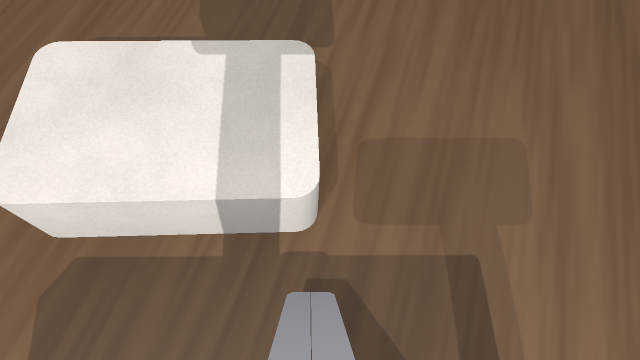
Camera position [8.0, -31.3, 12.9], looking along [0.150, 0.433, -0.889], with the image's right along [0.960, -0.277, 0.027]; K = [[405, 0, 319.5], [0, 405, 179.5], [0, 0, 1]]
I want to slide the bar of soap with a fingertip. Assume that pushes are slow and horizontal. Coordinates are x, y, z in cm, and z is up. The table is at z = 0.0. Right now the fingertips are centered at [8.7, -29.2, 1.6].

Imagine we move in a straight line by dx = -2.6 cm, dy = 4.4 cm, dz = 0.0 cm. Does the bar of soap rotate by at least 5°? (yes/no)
no
